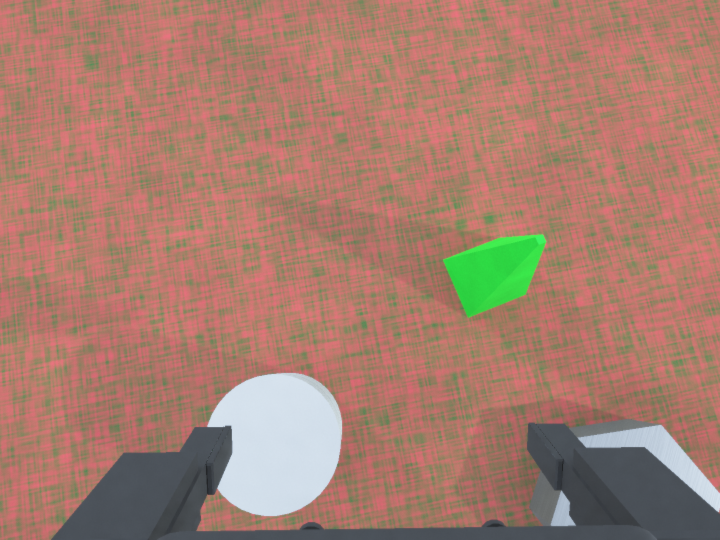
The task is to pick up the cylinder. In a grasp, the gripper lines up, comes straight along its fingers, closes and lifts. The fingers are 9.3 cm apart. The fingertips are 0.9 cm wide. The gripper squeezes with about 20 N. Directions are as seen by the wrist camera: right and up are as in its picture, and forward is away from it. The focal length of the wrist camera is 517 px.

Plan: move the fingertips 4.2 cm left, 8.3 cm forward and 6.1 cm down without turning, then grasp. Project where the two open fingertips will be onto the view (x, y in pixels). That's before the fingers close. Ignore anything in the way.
[186, 511] and [382, 508]

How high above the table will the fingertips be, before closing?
2.1 cm

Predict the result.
The fingers miss it, and close on air.

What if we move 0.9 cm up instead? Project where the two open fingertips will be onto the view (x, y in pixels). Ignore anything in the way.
[232, 409] and [527, 407]

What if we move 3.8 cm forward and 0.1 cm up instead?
[256, 403] and [495, 401]

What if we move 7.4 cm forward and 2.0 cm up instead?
[272, 342] and [475, 341]

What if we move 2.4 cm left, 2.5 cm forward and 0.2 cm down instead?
[183, 422] and [439, 420]

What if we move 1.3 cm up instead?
[232, 398] and [527, 395]

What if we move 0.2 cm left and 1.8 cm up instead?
[224, 380] and [519, 378]

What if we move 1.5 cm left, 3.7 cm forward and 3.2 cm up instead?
[218, 325] and [458, 323]
